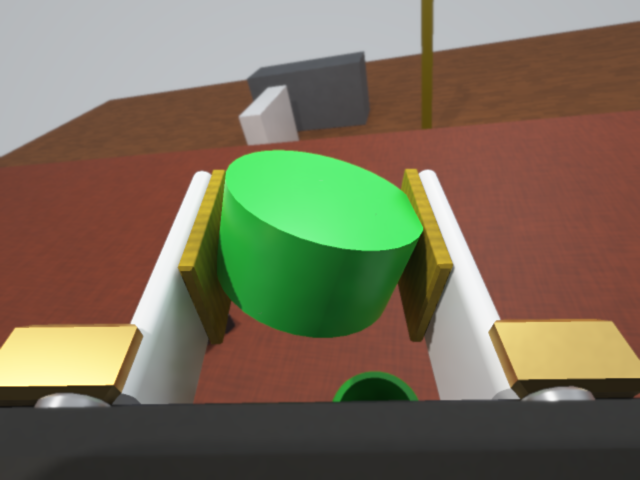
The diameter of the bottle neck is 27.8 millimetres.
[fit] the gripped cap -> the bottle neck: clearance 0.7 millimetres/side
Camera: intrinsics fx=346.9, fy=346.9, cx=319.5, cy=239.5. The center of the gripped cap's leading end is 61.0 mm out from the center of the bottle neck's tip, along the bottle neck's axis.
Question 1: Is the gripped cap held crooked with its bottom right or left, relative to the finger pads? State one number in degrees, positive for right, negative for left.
-14

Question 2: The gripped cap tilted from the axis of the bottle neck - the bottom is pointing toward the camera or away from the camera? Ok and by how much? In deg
2° toward

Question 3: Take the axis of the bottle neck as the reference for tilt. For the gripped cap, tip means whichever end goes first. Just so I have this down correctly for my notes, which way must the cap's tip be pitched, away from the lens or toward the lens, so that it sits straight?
Away

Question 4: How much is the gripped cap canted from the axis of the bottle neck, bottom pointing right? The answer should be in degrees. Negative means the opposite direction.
-25

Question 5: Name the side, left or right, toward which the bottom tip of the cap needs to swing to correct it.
right

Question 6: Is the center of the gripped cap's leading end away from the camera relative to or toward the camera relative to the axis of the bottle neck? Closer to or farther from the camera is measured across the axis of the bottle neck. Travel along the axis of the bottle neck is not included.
Away

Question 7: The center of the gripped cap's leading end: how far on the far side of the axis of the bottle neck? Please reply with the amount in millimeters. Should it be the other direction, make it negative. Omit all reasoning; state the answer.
1.8
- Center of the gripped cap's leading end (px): [305, 270]
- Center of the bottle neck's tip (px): [374, 413]
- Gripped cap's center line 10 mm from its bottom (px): [317, 228]
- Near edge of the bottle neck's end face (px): [388, 461]
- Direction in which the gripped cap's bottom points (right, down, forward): [-0.24, 0.81, 0.53]
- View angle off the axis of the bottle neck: 25°
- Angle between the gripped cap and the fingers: 101°
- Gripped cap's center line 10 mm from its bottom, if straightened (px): [293, 230]
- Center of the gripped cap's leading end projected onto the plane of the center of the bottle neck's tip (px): [347, 413]
